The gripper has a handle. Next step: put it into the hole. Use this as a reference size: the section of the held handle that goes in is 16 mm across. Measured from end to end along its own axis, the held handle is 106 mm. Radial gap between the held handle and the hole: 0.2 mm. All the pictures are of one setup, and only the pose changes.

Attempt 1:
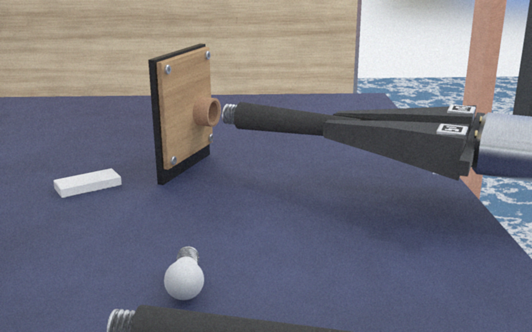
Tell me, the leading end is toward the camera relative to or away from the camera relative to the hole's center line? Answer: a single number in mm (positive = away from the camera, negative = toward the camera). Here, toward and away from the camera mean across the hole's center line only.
-0.2

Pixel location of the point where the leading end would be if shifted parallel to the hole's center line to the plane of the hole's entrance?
(214, 112)

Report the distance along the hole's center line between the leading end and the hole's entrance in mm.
10.4 mm

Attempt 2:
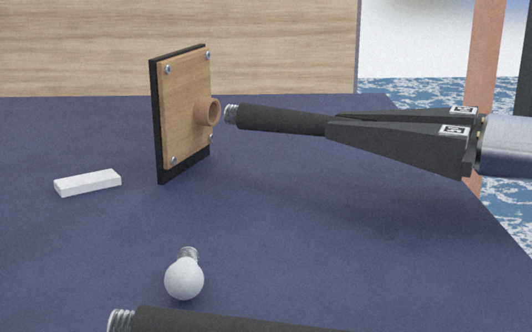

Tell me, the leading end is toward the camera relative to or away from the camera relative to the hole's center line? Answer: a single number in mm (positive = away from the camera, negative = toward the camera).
0.0

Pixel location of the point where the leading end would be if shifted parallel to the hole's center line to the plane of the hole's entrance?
(214, 112)

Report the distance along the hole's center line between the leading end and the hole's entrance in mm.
11.8 mm

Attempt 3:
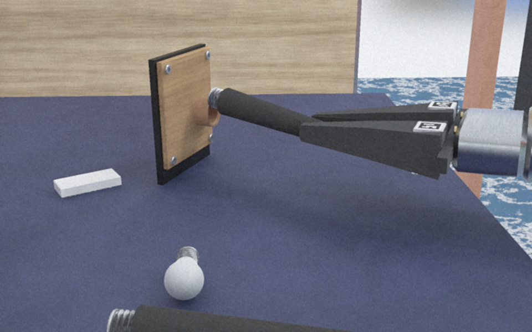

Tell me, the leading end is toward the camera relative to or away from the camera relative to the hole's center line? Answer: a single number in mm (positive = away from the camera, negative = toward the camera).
-7.6

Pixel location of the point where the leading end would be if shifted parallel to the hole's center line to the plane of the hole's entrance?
(211, 96)

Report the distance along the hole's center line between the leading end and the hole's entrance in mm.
1.7 mm

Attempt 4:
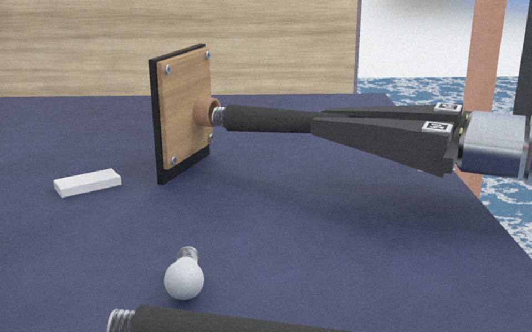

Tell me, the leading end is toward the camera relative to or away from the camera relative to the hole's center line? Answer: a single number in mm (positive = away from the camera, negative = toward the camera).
1.2

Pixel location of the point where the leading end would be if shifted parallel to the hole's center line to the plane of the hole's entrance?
(214, 116)

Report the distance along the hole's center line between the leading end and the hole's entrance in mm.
1.5 mm

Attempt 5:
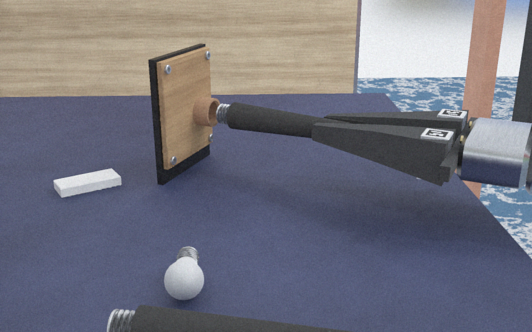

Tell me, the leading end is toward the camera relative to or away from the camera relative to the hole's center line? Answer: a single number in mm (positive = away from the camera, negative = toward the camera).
2.5

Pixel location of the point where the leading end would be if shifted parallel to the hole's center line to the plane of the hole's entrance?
(215, 112)

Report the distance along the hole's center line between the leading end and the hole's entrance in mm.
4.5 mm

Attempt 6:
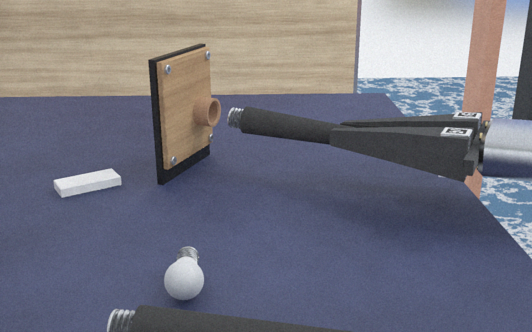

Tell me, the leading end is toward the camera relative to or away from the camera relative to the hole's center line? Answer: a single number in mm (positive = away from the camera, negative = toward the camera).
1.5

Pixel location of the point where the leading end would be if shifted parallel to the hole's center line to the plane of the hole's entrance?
(214, 115)

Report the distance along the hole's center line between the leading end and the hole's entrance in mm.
14.6 mm

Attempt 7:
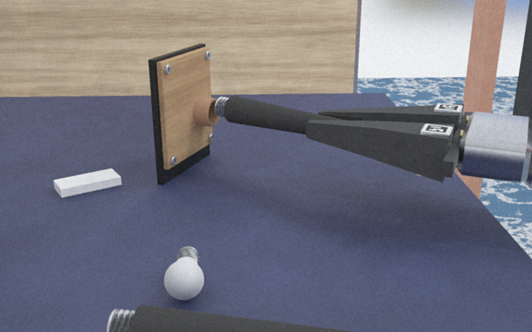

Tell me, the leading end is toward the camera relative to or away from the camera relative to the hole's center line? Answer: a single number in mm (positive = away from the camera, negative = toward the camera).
0.8

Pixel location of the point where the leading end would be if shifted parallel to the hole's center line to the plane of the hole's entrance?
(215, 106)

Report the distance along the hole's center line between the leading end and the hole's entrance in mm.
4.2 mm

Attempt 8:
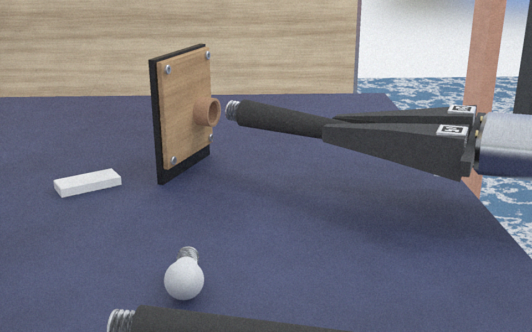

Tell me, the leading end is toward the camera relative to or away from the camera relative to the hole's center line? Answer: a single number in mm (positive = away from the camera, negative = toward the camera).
3.2

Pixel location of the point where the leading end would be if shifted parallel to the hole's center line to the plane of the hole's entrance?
(216, 108)

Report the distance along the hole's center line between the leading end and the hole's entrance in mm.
11.9 mm
